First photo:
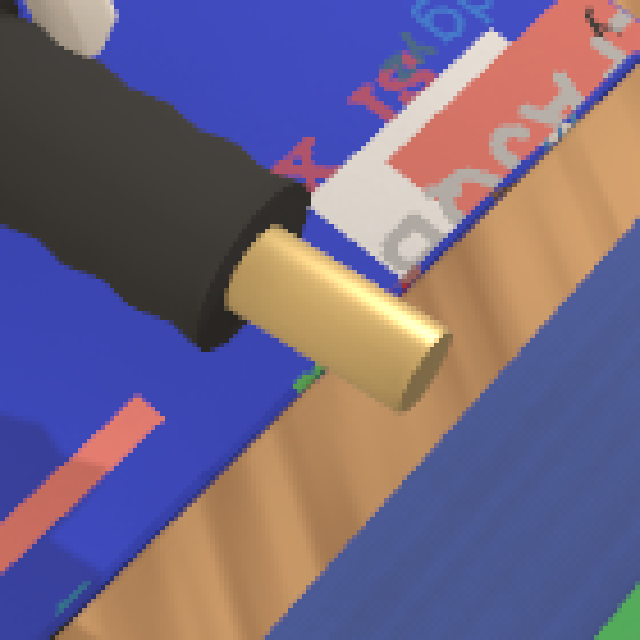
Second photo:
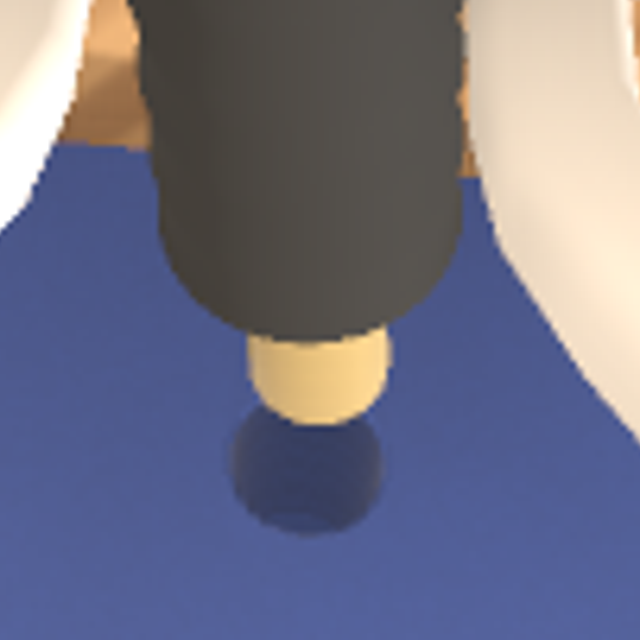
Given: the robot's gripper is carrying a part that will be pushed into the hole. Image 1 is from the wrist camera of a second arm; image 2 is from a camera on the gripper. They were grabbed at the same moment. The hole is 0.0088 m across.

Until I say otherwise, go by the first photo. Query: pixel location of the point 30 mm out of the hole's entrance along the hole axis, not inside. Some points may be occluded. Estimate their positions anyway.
(215, 209)
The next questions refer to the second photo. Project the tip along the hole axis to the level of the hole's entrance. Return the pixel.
(310, 433)
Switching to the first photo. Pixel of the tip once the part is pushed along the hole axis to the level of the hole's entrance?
(510, 434)
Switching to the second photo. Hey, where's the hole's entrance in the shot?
(307, 458)
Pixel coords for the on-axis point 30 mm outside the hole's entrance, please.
(341, 180)
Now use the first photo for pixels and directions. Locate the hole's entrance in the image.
(511, 425)
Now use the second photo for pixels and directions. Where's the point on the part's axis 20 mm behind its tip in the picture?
(307, 169)
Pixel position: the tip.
(319, 364)
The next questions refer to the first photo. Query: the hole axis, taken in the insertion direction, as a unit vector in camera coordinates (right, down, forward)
[0.79, 0.54, -0.29]
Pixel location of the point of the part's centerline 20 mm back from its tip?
(218, 245)
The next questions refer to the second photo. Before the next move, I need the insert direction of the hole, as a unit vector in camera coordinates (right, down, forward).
[-0.04, 0.66, 0.75]
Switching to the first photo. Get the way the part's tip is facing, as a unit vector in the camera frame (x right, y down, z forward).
[0.84, 0.48, -0.25]
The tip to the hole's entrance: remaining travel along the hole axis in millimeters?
8 mm
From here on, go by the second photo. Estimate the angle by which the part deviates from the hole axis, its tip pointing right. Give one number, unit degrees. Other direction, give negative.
5
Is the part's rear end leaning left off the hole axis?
Yes
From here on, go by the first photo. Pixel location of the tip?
(425, 372)
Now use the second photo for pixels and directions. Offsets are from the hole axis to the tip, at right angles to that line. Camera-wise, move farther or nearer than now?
Nearer
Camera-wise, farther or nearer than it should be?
Farther
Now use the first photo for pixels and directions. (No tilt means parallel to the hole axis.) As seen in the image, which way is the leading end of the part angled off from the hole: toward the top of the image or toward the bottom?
top
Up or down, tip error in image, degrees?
Up 5°
